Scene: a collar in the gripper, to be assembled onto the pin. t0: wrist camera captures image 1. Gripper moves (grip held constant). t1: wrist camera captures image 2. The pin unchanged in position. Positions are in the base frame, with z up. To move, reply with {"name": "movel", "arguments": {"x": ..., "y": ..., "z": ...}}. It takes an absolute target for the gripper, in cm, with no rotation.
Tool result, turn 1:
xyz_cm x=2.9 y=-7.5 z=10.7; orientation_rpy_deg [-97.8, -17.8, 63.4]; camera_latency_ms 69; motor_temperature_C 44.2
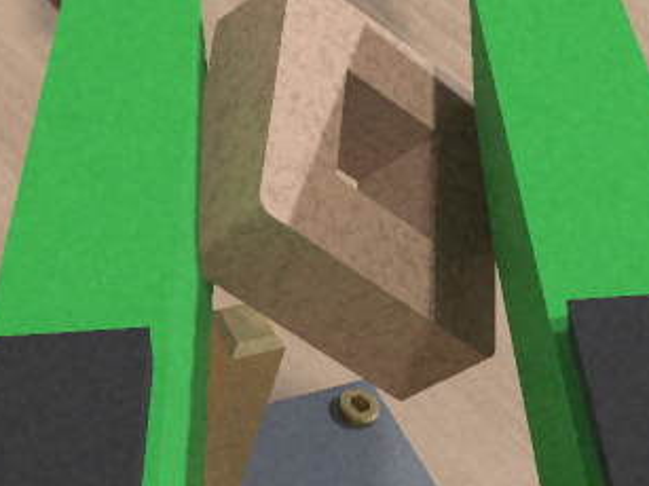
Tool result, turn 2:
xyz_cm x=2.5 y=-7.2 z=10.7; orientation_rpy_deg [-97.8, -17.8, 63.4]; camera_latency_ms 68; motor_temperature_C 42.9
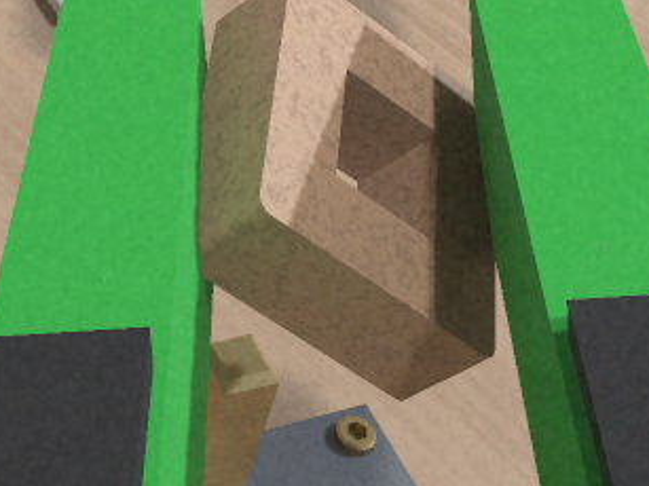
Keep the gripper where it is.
{"name": "movel", "arguments": {"x": 2.5, "y": -7.2, "z": 10.7}}
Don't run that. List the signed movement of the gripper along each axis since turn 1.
x=-0.4 y=0.3 z=0.0
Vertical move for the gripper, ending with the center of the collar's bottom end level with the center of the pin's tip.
{"name": "movel", "arguments": {"x": 2.5, "y": -7.2, "z": 8.3}}
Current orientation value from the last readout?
[-97.8, -17.8, 63.4]
